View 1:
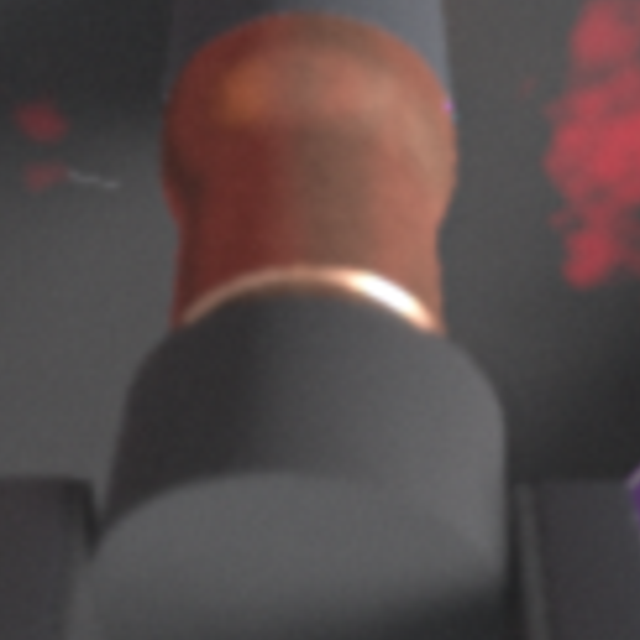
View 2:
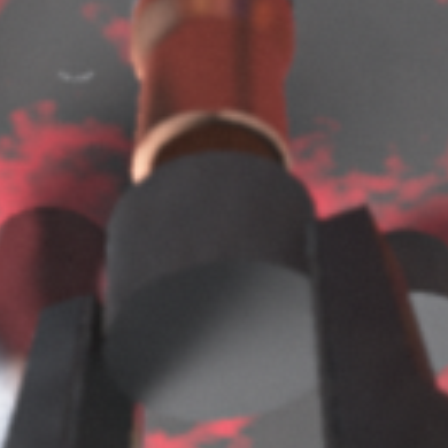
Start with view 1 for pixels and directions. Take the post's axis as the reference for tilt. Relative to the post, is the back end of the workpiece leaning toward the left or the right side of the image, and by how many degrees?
Toward the left side, 4 degrees
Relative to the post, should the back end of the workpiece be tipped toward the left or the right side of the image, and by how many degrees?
Toward the right side, 4 degrees
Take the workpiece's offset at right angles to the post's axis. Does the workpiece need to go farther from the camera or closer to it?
Farther from the camera, by 2 mm.
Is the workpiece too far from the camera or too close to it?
Too close to the camera, by 2 mm.
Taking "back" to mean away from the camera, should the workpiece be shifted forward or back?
back
